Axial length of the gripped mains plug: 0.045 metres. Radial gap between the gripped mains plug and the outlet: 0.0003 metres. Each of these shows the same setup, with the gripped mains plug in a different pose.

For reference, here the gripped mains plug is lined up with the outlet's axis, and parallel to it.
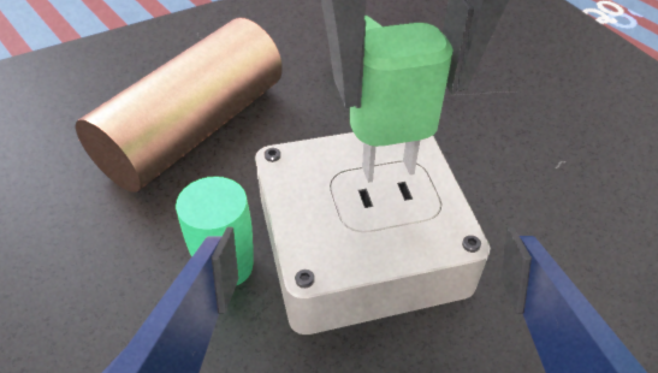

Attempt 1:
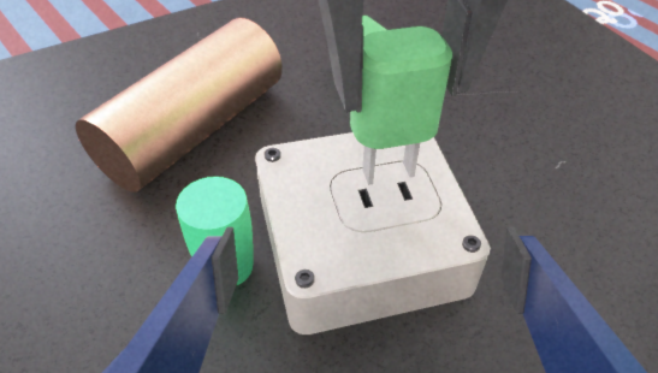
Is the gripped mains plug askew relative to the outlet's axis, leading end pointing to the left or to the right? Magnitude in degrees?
0°
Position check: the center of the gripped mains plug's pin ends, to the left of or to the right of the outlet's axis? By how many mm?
Right, 0.1 mm
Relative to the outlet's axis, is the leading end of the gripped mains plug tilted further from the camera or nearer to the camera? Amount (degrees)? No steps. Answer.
0°

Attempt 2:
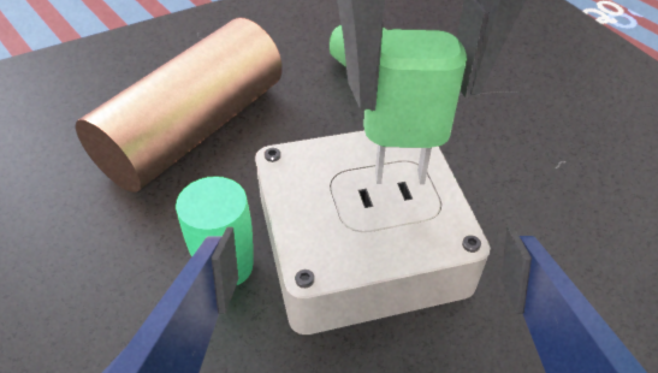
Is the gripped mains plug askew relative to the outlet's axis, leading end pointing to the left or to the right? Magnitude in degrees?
0°
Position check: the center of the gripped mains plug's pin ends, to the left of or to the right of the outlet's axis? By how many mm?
Right, 3.6 mm
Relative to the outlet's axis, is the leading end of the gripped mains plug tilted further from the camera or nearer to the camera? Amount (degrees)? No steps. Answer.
Nearer, 3°

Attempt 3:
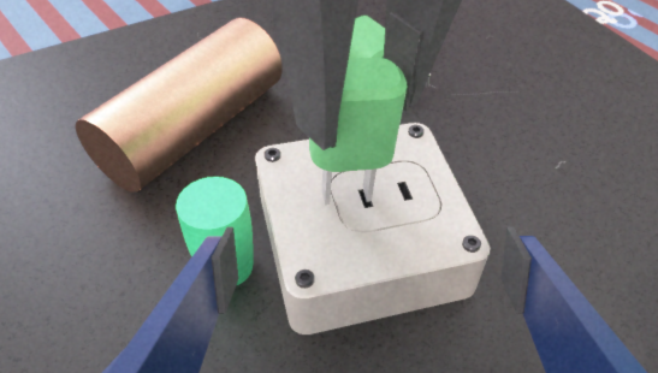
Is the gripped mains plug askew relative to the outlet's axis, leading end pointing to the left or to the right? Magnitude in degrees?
Left, 3°
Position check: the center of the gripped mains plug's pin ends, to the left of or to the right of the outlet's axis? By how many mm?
Left, 11.8 mm
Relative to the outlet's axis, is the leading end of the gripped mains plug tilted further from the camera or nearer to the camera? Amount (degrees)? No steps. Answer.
Nearer, 1°

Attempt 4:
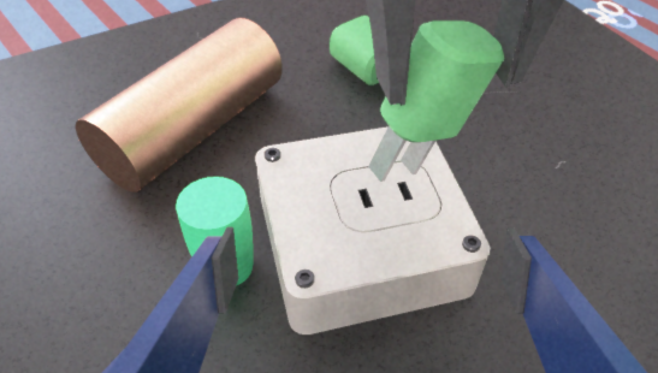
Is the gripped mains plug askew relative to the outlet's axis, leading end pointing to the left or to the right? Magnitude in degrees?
Left, 18°
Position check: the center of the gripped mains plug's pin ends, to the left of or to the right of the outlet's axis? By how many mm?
Right, 1.2 mm
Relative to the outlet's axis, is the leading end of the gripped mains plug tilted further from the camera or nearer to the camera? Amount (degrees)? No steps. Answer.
Nearer, 9°
